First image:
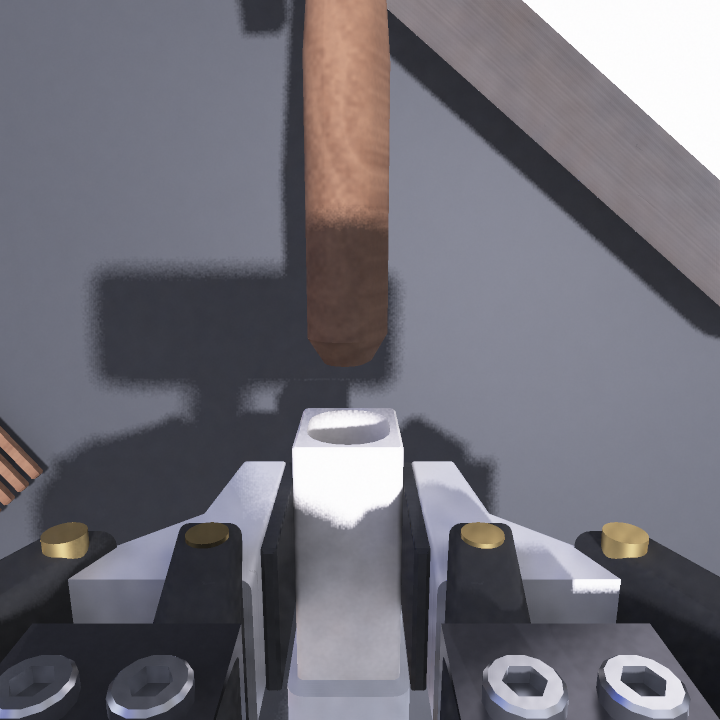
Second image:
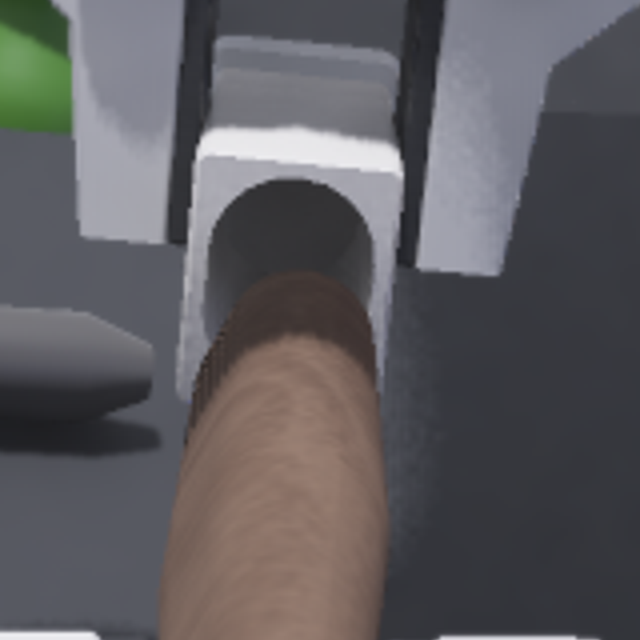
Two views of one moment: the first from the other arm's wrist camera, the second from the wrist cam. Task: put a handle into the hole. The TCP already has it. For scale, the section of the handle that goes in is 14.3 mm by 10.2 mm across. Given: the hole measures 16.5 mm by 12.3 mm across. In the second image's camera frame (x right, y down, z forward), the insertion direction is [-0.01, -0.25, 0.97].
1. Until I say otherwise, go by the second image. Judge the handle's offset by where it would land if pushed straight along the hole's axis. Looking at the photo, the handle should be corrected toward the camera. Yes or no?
Yes

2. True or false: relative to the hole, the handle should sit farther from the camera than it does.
False

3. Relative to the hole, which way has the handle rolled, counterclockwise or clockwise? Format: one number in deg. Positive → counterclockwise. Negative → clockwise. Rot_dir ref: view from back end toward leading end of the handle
-24

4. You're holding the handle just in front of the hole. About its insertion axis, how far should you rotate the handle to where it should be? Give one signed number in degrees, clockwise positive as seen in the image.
-24°

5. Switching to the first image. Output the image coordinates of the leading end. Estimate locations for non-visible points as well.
(348, 360)

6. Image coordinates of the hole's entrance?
(348, 425)

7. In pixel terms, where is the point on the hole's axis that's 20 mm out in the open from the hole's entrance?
(348, 293)

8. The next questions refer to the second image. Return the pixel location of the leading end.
(284, 351)

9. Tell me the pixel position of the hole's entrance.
(288, 287)

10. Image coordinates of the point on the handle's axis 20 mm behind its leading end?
(280, 442)

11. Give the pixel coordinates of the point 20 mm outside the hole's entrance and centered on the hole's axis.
(284, 364)

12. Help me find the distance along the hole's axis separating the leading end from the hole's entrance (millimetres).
9.6 mm

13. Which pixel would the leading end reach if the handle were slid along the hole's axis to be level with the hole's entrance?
(286, 315)

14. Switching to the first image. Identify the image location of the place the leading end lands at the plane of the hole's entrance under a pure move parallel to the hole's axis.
(348, 421)
